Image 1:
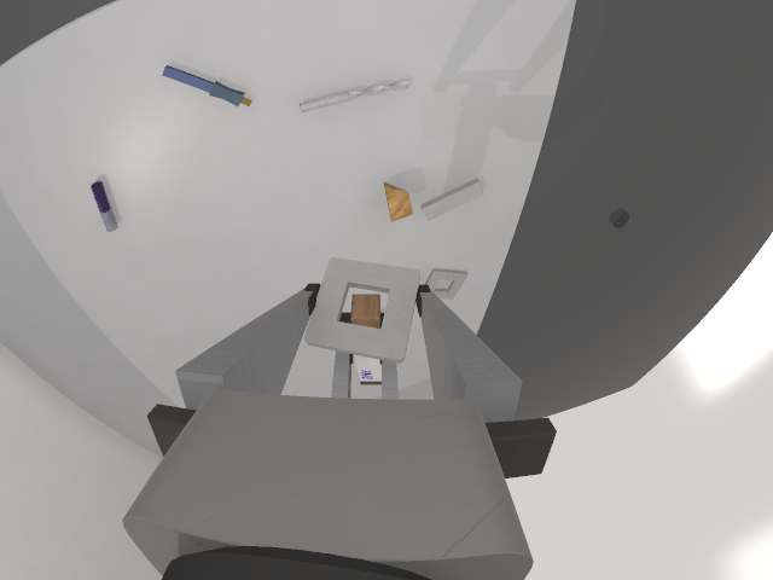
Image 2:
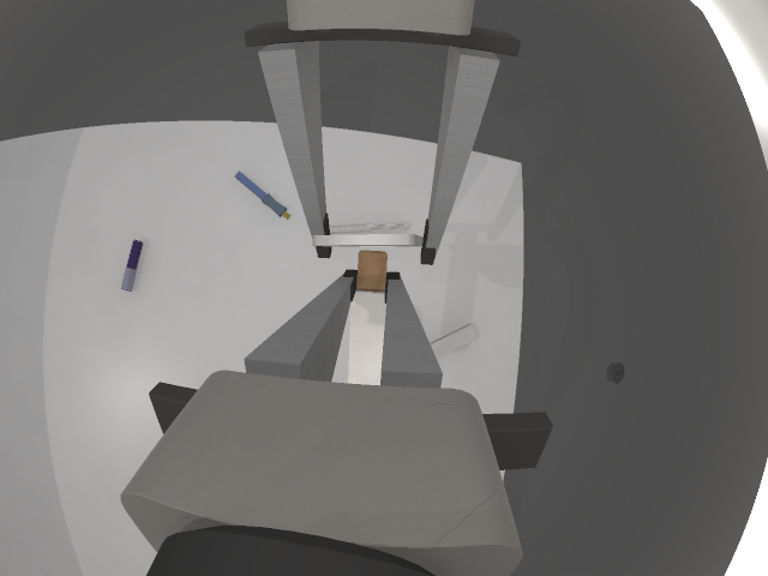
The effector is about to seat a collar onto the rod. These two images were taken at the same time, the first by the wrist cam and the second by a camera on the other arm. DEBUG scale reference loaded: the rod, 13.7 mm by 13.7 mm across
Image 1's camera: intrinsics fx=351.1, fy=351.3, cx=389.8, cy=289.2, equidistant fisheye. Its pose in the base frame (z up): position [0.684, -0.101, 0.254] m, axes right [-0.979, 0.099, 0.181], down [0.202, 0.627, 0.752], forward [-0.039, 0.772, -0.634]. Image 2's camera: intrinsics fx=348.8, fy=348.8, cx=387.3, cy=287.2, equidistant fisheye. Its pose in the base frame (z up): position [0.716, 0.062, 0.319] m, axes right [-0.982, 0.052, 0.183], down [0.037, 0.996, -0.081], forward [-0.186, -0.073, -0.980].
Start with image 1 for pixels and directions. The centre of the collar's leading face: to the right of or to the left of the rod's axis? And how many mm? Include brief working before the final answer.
Leading end at x=364, y=309, rod at x=365, y=305
Gap along the axis ≈ 2.3 mm
Pushed straight on, it lands at x=365, y=311
Its miss has a component of 1.1 px to the left
Scale that way ≈ 2.11 px/mm
Offset = 1.1 / 2.11 = 0.5 mm
So: left, 0.5 mm

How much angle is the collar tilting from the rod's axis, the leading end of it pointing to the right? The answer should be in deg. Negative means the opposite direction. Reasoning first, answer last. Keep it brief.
Leading end at x=364, y=309
10 mm back along its center line: x=362, y=299
If it were straight, that would be at x=363, y=298
The difference has a component of 1.3 px to the left
At about 2.27 px/mm, that's 1.3 / 2.27 = 0.6 mm
Its back end leans asin(0.6 / 10) = 3° that way, so its leading end points to the right
So: 3

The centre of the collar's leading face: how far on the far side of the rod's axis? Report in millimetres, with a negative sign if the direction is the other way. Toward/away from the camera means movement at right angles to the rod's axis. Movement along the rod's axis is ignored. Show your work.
Image 1: leading end at x=364, y=309, rod at x=365, y=305
Image 2: leading end at x=373, y=246, rod at x=373, y=251
Let g be the gap along the axis, d the offset away from image 1's camera, and s the offset to the right in image 1
s ≈ -0.5 mm
In image 1 it looks -1.7 mm out along the axis: 0.49 g + 0.87 d = -1.7
In image 2 it looks 2.4 mm out along the axis: 1.0 g - 0.04 d = 2.4
Solving: g = 2.3 mm, d = -3.2 mm
So: -3.2

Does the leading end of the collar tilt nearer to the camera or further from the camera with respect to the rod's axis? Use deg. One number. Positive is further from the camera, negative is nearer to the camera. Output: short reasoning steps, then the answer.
Leading end at x=364, y=309
10 mm back along its center line: x=362, y=299
If it were straight, that would be at x=363, y=298
The difference has a component of 0.8 px nearer to the camera
At about 1.97 px/mm, that's 0.8 / 1.97 = 0.4 mm
Its back end leans asin(0.4 / 10) = 2° that way, so its leading end points further from the camera
So: 2

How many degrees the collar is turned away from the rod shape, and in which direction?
11° clockwise

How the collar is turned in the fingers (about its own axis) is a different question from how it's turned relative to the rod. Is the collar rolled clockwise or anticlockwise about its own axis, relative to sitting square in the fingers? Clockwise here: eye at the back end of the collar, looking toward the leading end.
clockwise
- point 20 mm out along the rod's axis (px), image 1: x=363, y=282
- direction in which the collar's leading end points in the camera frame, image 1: [0.04, 0.48, 0.88]
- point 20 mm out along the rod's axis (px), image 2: x=376, y=210
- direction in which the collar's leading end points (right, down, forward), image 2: [0.00, 0.99, 0.11]
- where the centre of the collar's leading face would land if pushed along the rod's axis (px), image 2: x=373, y=250

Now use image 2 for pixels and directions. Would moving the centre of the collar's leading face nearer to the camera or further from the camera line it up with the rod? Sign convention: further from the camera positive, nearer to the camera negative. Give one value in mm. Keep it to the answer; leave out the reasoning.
3.3

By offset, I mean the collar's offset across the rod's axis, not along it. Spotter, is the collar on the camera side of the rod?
Yes
